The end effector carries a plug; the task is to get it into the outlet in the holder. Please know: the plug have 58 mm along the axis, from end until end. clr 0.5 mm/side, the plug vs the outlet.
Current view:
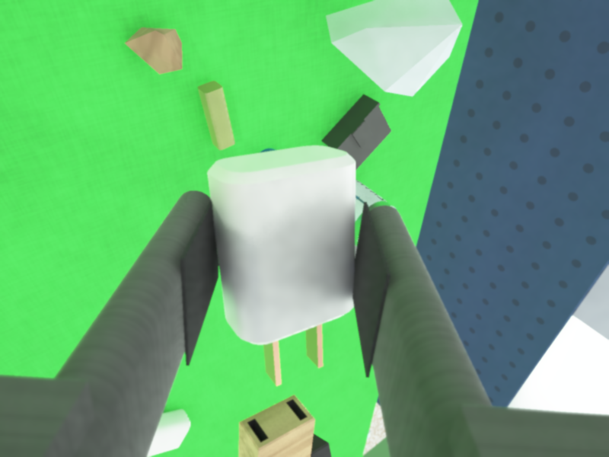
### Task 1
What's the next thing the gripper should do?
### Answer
Swing the plug's back end 7 degrees to the right and 4 degrees toward the viewer, pivoting on its leading end. Turn it 6 degrees anticlockwise, as seen from its back end. Move the plug 3 mm to the left and 4 mm toward the viewer. Then push it straight in.
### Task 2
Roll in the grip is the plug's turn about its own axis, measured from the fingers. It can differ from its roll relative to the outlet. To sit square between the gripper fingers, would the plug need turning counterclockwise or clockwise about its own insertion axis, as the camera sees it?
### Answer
Clockwise
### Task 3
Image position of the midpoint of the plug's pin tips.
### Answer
(294, 370)
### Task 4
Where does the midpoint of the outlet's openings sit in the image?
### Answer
(277, 419)
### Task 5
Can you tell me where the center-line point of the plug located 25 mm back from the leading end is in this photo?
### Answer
(289, 289)
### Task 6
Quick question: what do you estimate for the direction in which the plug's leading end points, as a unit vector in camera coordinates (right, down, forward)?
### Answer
[0.04, 0.93, 0.37]
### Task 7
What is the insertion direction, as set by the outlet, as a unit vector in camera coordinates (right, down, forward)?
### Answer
[-0.08, 0.90, 0.44]
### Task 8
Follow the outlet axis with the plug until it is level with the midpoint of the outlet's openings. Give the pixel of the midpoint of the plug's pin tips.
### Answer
(291, 407)
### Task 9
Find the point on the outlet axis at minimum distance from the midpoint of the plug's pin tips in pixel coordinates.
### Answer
(280, 381)
